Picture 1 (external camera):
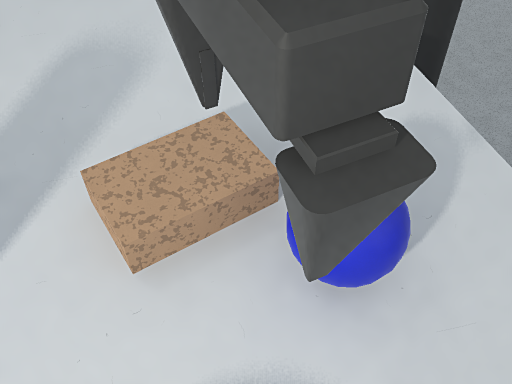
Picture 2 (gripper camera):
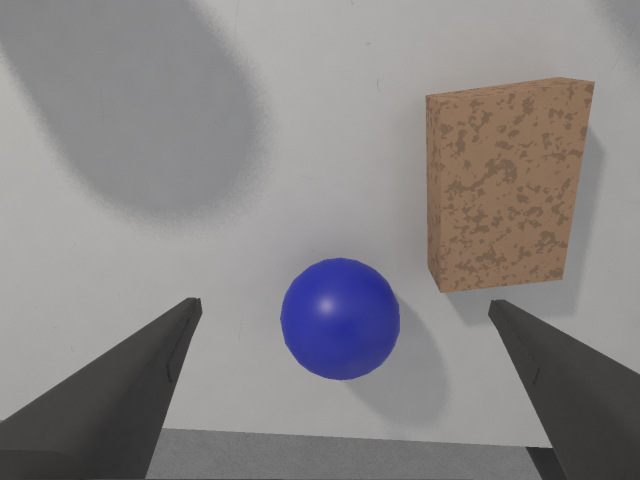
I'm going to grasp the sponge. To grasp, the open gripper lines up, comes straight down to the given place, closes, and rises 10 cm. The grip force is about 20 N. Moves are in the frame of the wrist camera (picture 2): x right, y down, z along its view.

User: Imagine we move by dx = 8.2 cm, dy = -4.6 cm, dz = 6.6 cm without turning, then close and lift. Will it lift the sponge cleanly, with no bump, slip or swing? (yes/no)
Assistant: yes

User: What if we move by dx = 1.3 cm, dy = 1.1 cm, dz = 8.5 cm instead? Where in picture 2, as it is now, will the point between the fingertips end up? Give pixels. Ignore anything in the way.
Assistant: [358, 299]

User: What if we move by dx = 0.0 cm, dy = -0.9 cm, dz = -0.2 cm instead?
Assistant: [346, 279]

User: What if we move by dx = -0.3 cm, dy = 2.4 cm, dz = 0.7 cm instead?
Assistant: [336, 369]

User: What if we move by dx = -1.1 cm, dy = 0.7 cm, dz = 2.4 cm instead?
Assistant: [313, 313]

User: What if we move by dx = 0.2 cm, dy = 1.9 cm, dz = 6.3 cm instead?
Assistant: [341, 323]

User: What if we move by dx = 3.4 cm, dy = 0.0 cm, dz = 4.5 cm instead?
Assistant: [415, 289]

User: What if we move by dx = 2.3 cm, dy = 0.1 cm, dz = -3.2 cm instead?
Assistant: [441, 329]

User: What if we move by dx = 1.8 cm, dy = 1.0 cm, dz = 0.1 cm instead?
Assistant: [397, 335]
